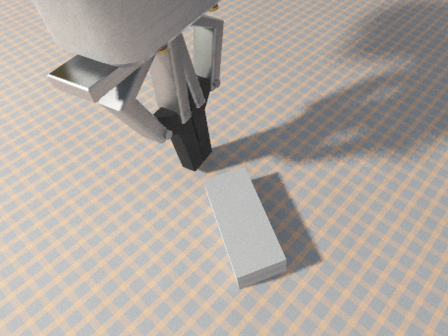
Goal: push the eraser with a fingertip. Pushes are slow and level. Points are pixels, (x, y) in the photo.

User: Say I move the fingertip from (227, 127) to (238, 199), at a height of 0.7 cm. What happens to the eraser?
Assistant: It slides along with almost no turn.
